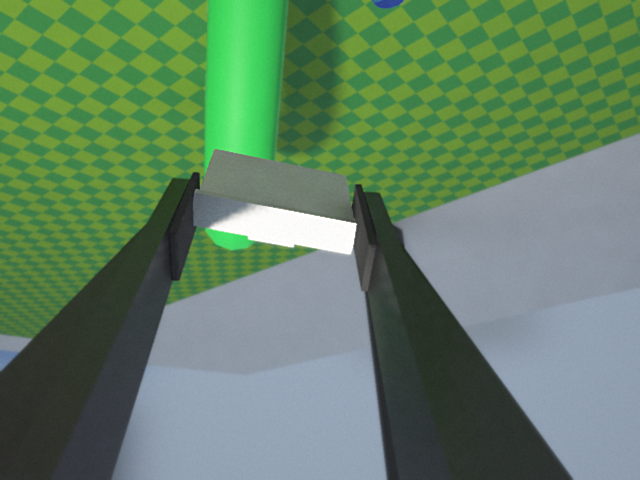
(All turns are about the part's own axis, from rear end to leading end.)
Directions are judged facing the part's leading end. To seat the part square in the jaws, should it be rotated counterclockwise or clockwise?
clockwise
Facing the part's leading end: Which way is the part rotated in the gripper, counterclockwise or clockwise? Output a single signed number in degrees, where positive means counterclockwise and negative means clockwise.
8
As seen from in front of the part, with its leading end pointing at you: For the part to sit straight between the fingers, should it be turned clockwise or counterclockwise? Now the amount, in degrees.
8 deg clockwise
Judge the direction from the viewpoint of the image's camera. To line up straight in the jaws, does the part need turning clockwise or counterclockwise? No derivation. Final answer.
counterclockwise
